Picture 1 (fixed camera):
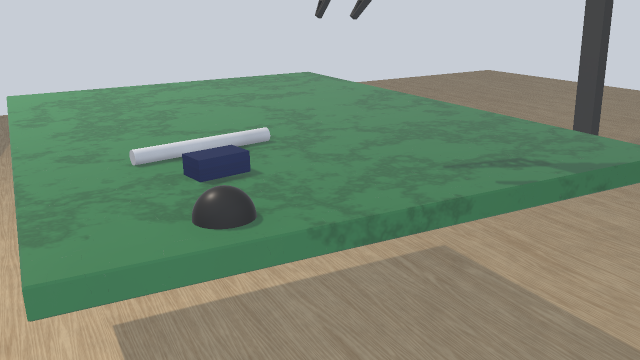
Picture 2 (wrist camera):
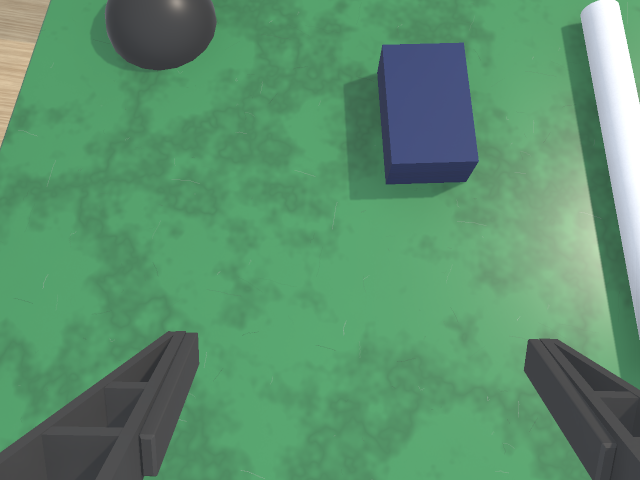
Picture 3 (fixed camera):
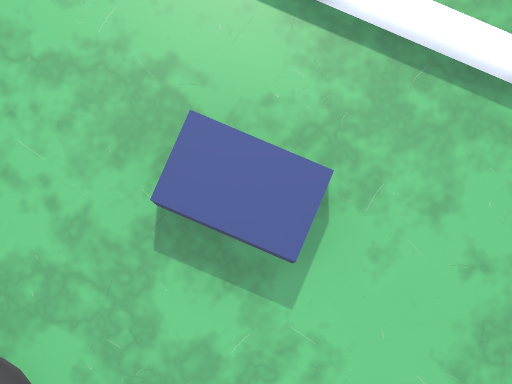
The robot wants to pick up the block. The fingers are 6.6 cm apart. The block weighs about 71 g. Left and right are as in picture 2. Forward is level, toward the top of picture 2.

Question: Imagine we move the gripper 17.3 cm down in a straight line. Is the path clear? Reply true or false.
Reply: true
